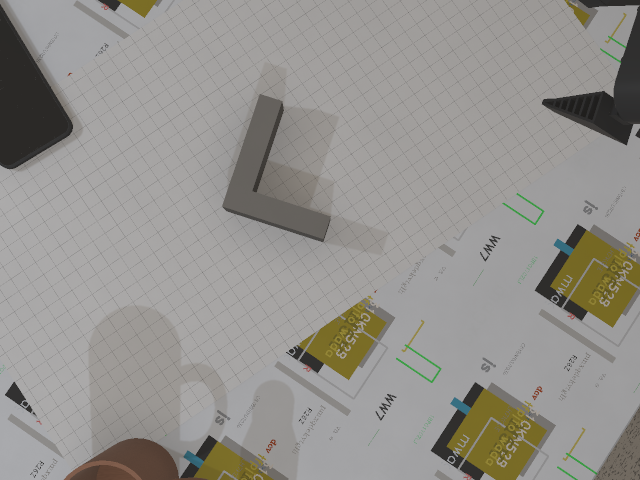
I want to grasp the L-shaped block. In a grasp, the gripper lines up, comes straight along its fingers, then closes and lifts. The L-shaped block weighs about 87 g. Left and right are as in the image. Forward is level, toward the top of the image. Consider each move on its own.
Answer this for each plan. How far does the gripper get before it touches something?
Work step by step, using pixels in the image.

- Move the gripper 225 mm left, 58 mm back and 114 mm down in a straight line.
Path of the gripper's tip: [566, 53] to [251, 166]
Height above the table: 136 mm to 22 mm
After 229 mm, a finger hits the L-shaped block at [273, 202].
Answer: About 229 mm

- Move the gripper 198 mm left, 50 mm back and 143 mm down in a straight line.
Path of the gripper's tip: [566, 53] to [285, 162]
Height above the table: 136 mm to -8 mm
After 215 mm, a finger hits the L-shaped block at [330, 216].
Answer: About 215 mm

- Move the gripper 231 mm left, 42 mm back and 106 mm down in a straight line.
Path of the gripper's tip: [566, 53] to [243, 144]
Height above the table: 136 mm to 30 mm
After 244 mm, a finger hits the L-shaped block at [249, 188].
Answer: About 244 mm
